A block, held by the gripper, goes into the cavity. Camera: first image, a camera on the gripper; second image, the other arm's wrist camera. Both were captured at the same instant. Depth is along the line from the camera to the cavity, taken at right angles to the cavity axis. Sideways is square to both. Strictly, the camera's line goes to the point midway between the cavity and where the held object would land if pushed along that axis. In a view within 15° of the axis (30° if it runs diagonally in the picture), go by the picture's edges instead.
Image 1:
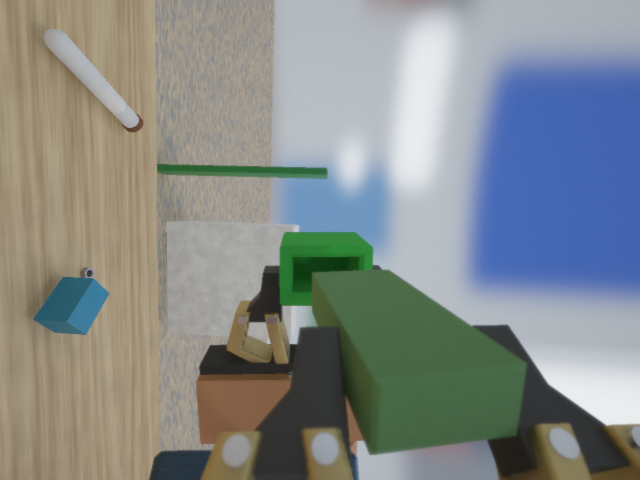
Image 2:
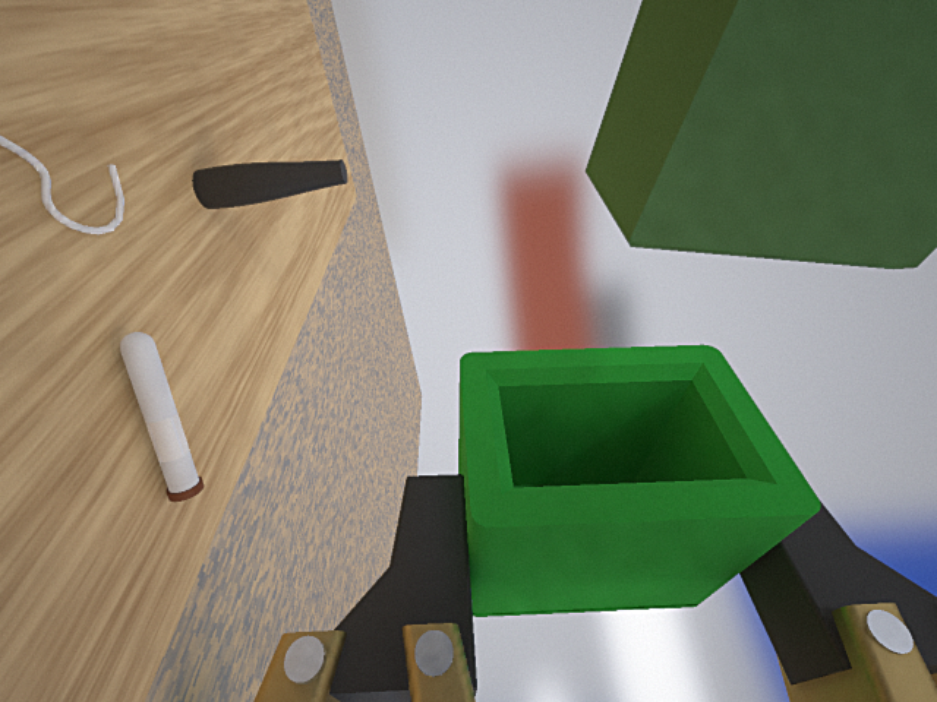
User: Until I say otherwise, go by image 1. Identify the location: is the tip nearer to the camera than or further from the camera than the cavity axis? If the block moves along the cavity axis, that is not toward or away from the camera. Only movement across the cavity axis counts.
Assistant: Nearer

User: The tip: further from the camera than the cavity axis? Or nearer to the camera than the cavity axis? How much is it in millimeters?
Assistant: 1.4 mm nearer

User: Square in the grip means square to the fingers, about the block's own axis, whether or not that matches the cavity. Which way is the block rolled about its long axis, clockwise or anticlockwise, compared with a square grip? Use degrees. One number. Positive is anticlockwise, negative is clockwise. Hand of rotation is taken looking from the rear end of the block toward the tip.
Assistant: 0.0

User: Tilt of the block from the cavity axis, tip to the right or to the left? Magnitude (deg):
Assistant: 6.5° left

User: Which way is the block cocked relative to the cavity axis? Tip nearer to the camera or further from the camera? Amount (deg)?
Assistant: 2.6° nearer

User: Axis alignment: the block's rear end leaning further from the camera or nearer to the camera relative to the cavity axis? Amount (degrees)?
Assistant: 2.6° further
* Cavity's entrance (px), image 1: [326, 276]
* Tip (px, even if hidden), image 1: [349, 289]
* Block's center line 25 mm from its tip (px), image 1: [373, 318]
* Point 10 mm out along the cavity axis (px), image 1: [328, 282]
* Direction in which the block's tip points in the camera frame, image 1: [-0.15, -0.18, 0.97]
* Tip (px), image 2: [732, 223]
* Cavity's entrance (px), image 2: [615, 420]
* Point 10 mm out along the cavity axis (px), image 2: [634, 375]
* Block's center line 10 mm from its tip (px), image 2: [794, 124]
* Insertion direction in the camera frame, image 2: [0.01, 0.71, 0.70]
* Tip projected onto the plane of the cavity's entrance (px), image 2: [647, 397]
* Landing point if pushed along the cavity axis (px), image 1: [339, 267]
